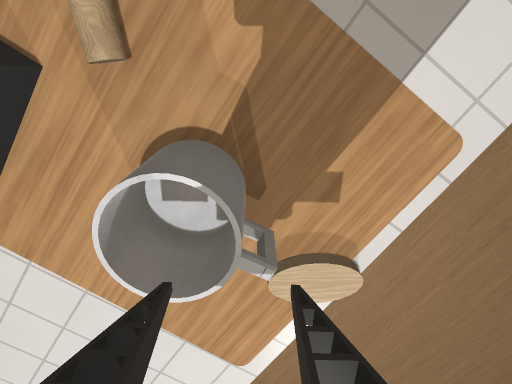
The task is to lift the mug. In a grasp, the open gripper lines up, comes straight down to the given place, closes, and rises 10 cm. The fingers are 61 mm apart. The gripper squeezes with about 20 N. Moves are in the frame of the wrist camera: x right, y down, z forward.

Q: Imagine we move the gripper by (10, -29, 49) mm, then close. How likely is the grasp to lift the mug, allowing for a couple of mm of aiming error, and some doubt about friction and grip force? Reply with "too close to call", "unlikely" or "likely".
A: likely
